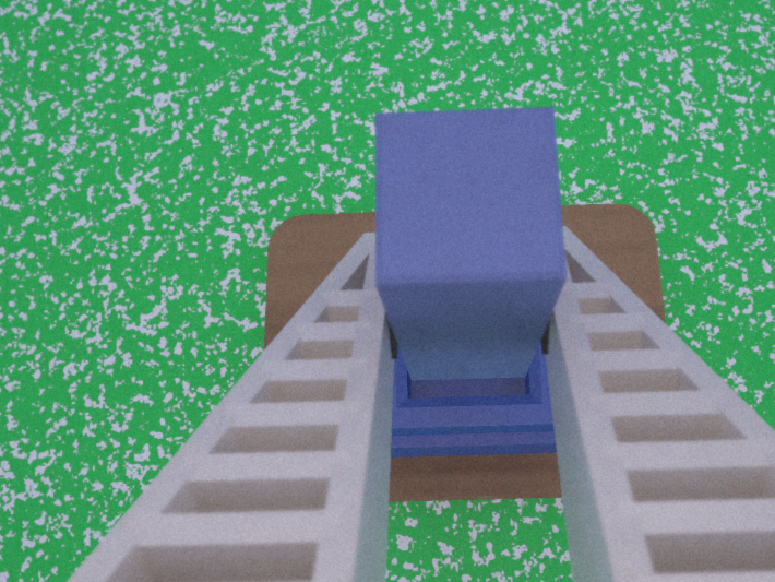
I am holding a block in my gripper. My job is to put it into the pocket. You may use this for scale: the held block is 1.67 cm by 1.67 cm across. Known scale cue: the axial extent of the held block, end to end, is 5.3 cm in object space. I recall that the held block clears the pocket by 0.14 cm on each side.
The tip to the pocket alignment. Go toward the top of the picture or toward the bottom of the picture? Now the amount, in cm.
0.0 cm
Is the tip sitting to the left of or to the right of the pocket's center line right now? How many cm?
0.0 cm
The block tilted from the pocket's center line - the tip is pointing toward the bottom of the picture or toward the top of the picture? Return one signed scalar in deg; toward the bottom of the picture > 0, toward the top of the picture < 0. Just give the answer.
0
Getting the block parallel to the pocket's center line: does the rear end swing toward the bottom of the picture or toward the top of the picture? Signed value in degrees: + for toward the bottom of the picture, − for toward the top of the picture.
0
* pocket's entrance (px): [466, 334]
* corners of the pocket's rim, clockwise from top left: [405, 277], [524, 273], [530, 393], [406, 396]
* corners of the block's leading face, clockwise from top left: [413, 276], [515, 272], [520, 373], [415, 377]
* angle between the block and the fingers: 54°
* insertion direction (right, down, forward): [0.04, 0.30, 0.95]
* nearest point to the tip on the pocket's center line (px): [466, 321]
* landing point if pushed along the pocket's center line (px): [466, 336]
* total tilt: 0°
